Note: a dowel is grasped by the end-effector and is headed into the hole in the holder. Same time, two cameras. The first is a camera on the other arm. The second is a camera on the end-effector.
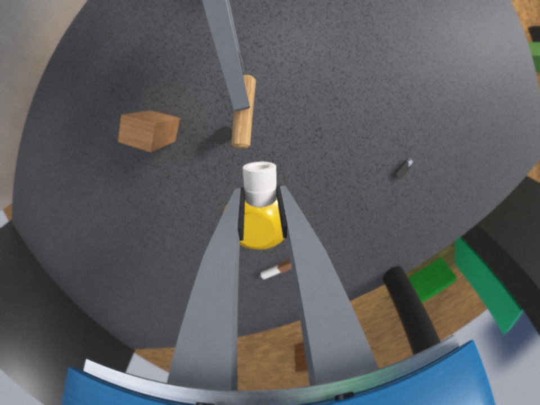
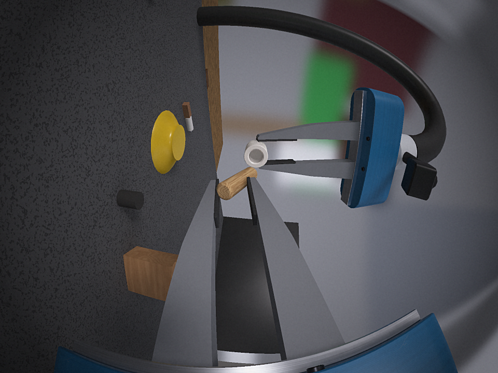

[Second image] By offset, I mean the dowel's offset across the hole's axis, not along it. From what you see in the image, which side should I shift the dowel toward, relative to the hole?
The right

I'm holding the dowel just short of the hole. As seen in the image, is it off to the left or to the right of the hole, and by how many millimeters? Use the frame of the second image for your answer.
To the left, 3.2 mm

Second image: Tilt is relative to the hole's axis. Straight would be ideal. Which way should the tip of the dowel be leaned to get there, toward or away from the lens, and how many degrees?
Toward the lens, 6°

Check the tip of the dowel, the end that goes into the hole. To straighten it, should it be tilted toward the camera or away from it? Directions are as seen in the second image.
Toward the camera

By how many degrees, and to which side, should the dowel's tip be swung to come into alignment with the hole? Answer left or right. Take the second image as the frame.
19 degrees, left

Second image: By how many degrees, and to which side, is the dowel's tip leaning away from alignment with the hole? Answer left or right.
19 degrees, right

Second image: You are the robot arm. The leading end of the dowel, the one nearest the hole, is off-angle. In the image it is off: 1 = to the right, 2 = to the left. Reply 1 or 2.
1

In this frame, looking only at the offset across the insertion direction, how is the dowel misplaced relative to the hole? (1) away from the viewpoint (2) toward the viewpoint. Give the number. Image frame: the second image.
1
